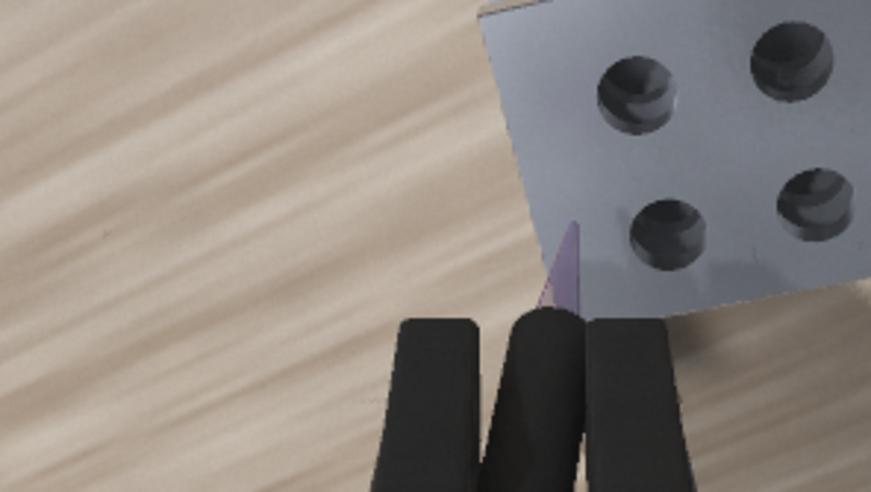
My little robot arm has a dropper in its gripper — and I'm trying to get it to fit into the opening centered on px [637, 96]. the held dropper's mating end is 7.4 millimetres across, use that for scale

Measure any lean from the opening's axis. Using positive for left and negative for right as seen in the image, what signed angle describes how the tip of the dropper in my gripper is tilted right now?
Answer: -3°
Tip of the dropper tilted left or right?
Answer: Right
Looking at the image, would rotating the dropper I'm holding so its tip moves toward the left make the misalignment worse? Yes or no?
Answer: No
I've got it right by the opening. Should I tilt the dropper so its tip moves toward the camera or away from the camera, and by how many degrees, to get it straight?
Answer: Tip away from the camera, 11°
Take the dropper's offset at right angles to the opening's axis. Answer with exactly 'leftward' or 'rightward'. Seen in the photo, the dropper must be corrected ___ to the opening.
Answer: rightward
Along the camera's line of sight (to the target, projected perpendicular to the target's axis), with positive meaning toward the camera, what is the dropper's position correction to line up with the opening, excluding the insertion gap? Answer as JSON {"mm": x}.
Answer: {"mm": 13}
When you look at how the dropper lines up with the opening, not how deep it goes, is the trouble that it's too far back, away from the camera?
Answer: Yes
